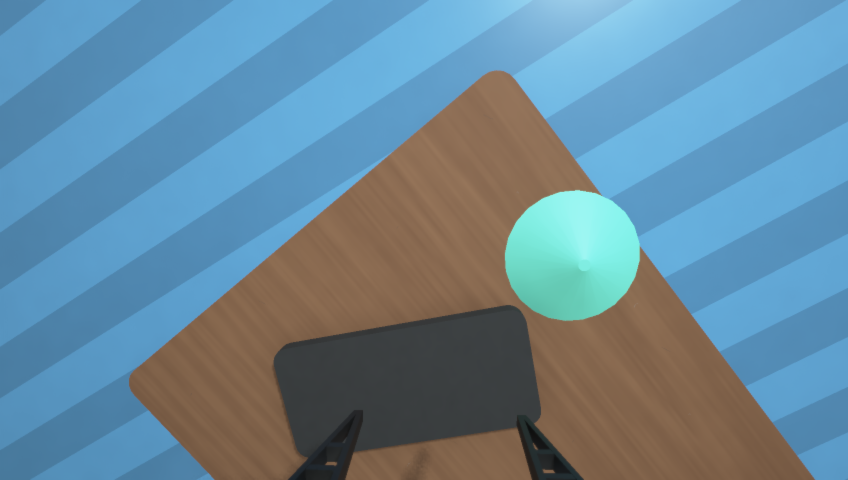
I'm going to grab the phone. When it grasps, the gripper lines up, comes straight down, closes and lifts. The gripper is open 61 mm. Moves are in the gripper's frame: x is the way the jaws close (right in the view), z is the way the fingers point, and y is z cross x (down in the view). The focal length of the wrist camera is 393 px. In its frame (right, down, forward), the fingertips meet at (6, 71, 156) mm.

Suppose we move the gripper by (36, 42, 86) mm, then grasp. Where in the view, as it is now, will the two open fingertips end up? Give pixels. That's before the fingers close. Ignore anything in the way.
(448, 396) and (546, 399)

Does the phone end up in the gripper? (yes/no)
no

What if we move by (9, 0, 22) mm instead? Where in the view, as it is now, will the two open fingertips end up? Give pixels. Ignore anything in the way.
(392, 386) and (527, 390)

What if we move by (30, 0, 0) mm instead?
(438, 417) and (595, 422)

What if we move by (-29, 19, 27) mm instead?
(314, 417) and (442, 421)

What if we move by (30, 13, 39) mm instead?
(437, 393) and (561, 396)
